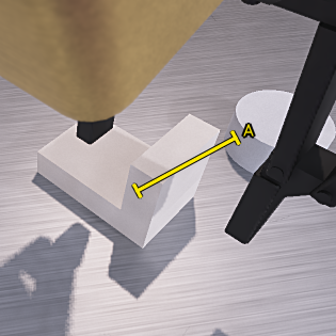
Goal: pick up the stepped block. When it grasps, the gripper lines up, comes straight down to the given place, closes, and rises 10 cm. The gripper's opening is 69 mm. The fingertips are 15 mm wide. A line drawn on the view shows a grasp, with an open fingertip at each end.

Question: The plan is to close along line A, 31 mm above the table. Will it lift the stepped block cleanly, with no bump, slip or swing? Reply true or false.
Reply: false
